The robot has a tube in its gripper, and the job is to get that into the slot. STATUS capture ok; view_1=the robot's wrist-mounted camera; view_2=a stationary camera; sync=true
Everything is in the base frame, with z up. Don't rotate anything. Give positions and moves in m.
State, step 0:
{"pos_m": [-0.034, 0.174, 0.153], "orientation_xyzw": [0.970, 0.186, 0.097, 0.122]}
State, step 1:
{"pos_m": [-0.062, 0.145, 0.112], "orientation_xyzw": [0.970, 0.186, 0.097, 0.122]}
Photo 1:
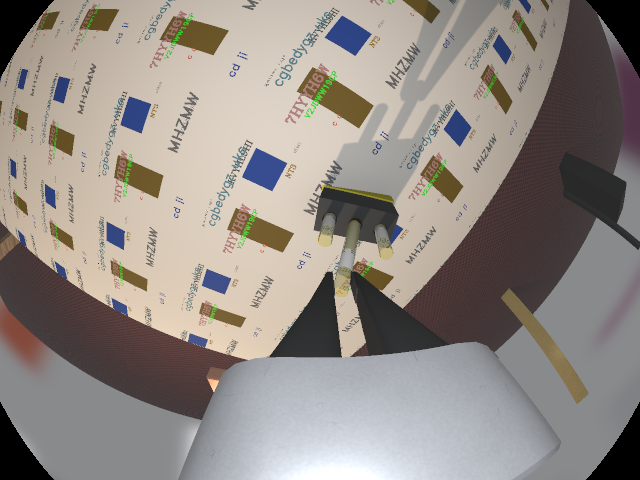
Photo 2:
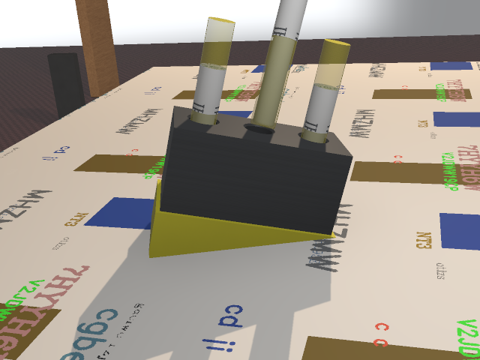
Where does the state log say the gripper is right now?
[-0.062, 0.145, 0.112]
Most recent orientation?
[0.970, 0.186, 0.097, 0.122]
